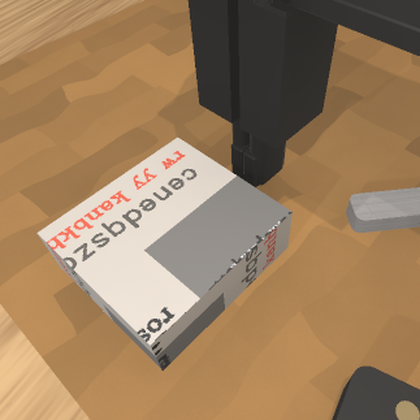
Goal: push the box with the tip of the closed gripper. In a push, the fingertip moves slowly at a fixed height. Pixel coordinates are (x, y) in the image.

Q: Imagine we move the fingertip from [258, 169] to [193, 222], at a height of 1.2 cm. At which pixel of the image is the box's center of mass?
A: [171, 240]

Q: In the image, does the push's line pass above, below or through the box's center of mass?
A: Through it

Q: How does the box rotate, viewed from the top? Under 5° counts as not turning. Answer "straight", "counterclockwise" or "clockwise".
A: straight
